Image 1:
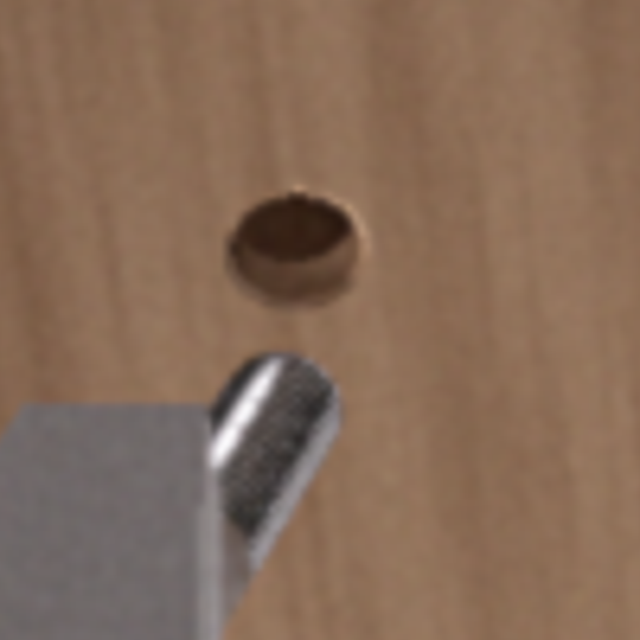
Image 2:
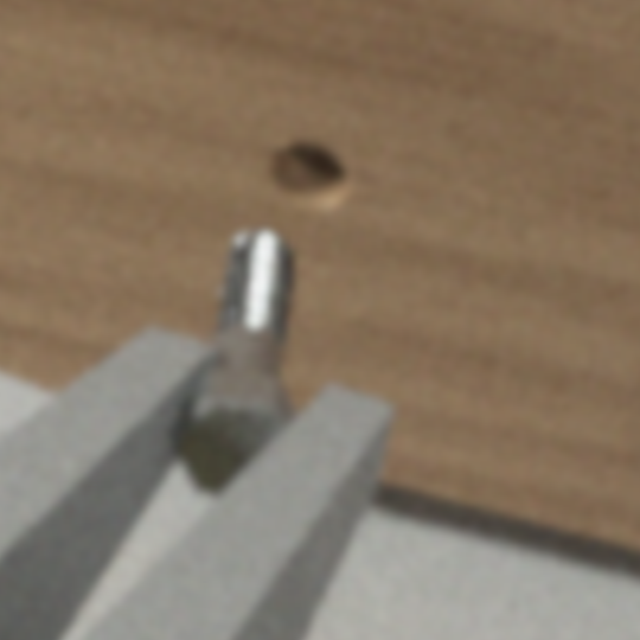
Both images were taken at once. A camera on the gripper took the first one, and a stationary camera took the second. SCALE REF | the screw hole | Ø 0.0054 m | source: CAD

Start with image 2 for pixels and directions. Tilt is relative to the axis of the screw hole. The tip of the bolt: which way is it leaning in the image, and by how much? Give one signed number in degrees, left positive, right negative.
8.2°
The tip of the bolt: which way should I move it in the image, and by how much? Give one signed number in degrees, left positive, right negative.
-8.2°
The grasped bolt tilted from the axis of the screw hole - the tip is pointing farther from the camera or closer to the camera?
Farther
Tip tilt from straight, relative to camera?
17.5° away from the camera.
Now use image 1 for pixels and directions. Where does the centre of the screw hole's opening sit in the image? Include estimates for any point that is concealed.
(296, 251)
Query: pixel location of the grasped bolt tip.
(284, 404)
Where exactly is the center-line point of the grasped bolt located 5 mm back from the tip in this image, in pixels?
(251, 457)
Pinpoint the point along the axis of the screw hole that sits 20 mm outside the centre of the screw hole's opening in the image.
(309, 541)
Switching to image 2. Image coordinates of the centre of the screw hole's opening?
(308, 175)
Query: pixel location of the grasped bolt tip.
(261, 260)
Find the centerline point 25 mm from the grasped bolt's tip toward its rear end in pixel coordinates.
(238, 433)
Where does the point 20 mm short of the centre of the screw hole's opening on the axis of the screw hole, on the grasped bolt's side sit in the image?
(223, 353)
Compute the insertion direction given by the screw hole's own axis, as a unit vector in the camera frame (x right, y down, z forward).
[0.38, -0.65, 0.66]
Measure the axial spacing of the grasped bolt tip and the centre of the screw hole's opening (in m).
0.0107 m
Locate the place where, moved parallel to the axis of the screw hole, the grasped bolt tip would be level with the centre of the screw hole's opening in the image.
(306, 166)
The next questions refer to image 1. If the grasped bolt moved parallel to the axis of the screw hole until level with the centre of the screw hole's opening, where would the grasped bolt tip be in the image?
(278, 257)
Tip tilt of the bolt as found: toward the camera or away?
As found, the tip is tilted 11.8° away from the camera.
